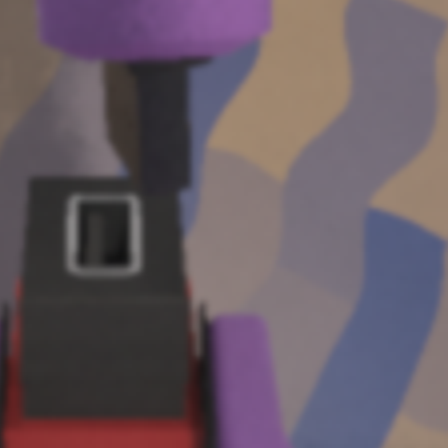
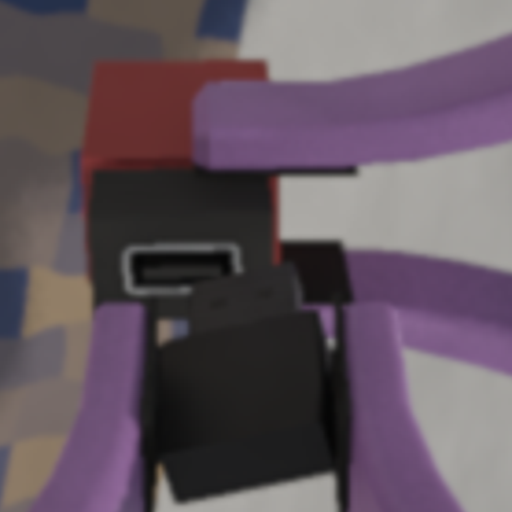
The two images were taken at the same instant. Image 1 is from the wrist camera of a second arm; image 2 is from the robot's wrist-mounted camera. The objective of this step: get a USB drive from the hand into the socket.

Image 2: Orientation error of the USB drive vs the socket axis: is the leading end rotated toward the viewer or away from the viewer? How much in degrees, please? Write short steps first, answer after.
Leading end at (246, 287)
30 mm back along its center line: (246, 456)
If it were straight, that would be at (258, 443)
The difference has a component of 13.1 px away from the viewer
At about 8.52 px/mm, that's 13.1 / 8.52 = 1.5 mm
Its back end leans asin(1.5 / 30) = 3° that way, so its leading end points toward the viewer
=> toward, 3°
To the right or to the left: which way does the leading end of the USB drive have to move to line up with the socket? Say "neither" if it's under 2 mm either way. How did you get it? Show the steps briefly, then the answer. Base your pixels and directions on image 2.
Leading end at (246, 287), socket at (182, 269)
Gap along the axis ≈ 11.3 mm
Pushed straight in, it lands at (242, 240)
Its miss has a component of 61.3 px to the right
Scale that way ≈ 8.25 px/mm
Offset = 61.3 / 8.25 = 7.4 mm
=> left
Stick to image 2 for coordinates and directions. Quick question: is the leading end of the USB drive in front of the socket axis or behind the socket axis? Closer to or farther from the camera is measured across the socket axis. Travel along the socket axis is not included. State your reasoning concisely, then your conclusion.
Image 2: leading end at (246, 287), socket at (182, 269)
Image 1: leading end at (148, 164), socket at (103, 233)
Let g be the gap along the axis, d the offset away from image 2's camera, and s the offset to the right in image 2
s ≈ 7.4 mm
In image 2 it looks 2.1 mm out along the axis: 0.49 g + 0.87 d - 0.04 s = 2.1
In image 1 it looks 5.9 mm out along the axis: 0.86 g - 0.01 d - 0.51 s = 5.9
Solving: g = 11.2 mm, d = -3.6 mm
=> in front
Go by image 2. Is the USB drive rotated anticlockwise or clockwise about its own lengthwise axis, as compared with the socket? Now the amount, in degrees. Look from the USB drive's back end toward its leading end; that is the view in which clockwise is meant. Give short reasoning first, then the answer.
Across its leading end, its midline runs from (195, 298) to (297, 275)
Matched to the socket, that would run from (193, 287) to (298, 287)
So it's rolled about 15° anticlockwise
=> anticlockwise, 15°
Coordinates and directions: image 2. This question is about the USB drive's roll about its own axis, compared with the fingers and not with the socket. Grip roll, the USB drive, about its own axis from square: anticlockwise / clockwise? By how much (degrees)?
anticlockwise, 15°
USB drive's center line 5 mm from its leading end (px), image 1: (145, 111)
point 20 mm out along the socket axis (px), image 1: (103, 36)
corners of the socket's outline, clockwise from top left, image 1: (76, 198), (131, 198), (133, 269), (74, 269)
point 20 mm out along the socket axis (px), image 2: (182, 358)
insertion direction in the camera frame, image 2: [-0.05, -0.43, 0.90]
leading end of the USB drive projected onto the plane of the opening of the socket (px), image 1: (146, 275)
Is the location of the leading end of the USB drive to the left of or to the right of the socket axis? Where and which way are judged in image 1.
right
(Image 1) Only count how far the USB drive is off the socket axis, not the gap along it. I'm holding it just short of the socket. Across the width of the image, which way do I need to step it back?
To the left.
